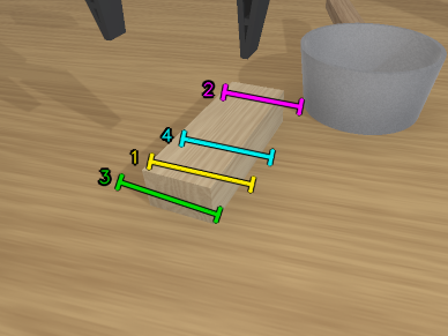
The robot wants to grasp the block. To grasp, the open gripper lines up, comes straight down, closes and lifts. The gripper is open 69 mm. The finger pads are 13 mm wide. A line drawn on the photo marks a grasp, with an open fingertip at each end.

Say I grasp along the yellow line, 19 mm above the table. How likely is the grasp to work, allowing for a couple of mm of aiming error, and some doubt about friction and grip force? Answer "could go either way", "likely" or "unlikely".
likely
